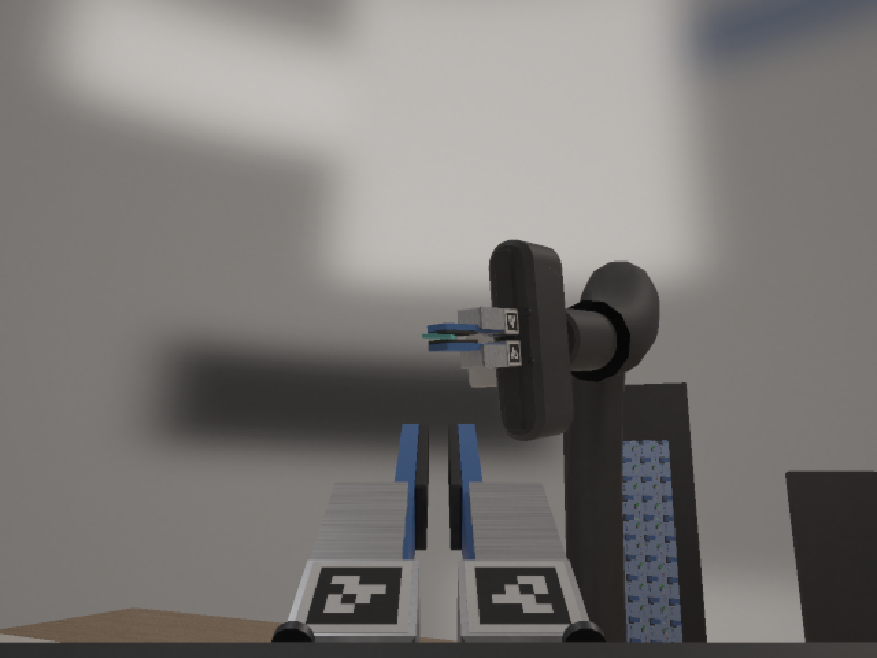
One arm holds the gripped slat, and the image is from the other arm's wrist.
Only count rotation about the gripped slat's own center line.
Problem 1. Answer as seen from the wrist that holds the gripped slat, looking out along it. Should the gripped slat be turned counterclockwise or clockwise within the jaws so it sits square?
clockwise

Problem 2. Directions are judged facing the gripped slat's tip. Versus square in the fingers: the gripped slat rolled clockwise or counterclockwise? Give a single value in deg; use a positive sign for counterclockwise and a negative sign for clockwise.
-4
